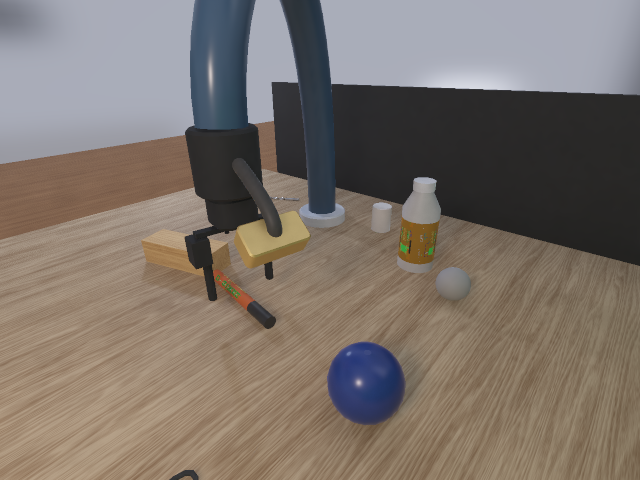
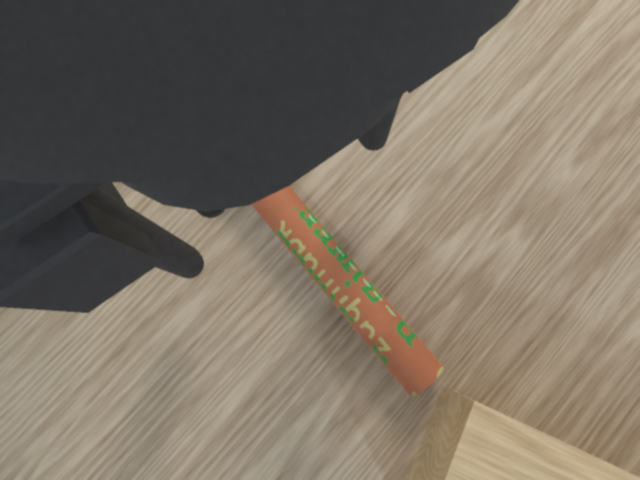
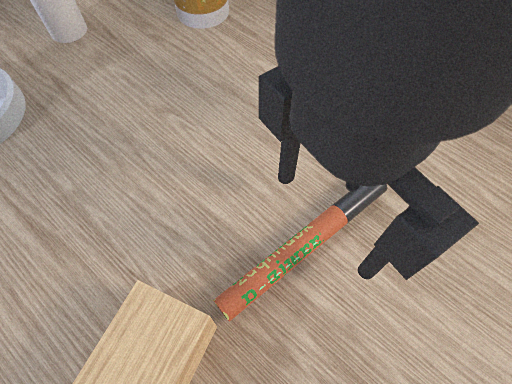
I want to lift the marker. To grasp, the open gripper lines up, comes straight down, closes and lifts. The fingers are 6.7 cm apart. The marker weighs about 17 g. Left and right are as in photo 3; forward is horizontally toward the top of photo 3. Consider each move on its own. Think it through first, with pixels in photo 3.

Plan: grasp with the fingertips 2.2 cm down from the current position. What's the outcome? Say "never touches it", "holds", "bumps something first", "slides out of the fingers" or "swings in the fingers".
Open fingertips: (288, 198) and (352, 274)
Their height above the table: 0.5 cm
Way in: clear.
The fingers overlap it by 1.1 cm from their tips.
Width at the pads: 1.5 cm
Once gripped, the pads press on it head-on.
Weight: about 17 g
Center of mass: (306, 240), 1.0 cm horizontally from the middle of where it's gripped
The pads can hold that.
Answer: holds

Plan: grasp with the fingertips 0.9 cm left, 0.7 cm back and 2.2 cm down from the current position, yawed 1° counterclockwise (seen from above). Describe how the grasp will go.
Open fingertips: (274, 207) and (339, 285)
Their height above the table: 0.5 cm
Way in: clear.
The fingers overlap it by 1.2 cm from their tips.
Width at the pads: 1.5 cm
Once gripped, the pads press on it head-on.
Weight: about 17 g
Center of mass: (306, 240), 0.1 cm horizontally from the middle of where it's gripped
The pads can hold that.
Answer: It's held firmly, and lifts cleanly.
